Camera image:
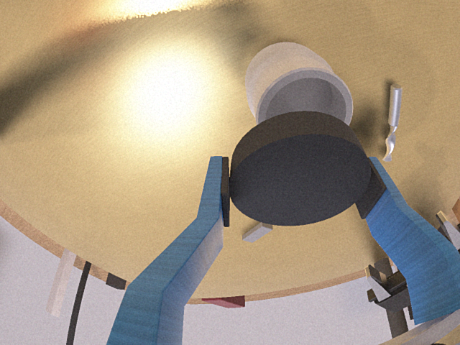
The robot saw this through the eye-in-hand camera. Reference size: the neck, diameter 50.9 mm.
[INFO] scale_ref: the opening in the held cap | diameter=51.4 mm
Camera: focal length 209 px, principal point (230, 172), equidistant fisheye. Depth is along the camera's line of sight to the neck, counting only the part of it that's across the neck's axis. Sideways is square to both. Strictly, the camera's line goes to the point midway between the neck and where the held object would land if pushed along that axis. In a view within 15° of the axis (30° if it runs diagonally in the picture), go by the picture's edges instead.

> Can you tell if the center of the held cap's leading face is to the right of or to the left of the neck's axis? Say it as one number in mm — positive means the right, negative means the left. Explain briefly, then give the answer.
Leading end at (297, 167), neck at (307, 118)
Gap along the axis ≈ 25.3 mm
Pushed straight on, it lands at (285, 132)
Its miss has a component of 25.9 px to the left
Scale that way ≈ 2.0 px/mm
Offset = 25.9 / 2.0 = 13.0 mm
Answer: -13.0

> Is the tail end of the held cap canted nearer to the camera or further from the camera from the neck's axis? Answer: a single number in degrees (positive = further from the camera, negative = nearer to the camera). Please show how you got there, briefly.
If it were straight, the held cap would be seen about 46° from end-on
It's seen about 48° from end-on
Its tail end leans 48 - 46 = 2° further from the camera, so its leading end points nearer to the camera
Answer: 2

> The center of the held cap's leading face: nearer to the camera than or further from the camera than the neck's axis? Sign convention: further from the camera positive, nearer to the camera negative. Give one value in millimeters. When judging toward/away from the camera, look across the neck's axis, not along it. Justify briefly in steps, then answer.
Leading end at (297, 167), neck at (307, 118)
Gap along the axis ≈ 25.3 mm
Pushed straight on, it lands at (285, 132)
Its miss has a component of 4.7 px further from the camera
Scale that way ≈ 1.66 px/mm
Offset = 4.7 / 1.66 = 2.8 mm
Answer: 2.8
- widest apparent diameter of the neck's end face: 97 px
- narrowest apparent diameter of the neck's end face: 83 px
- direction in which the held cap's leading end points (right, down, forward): [0.07, -0.75, 0.66]
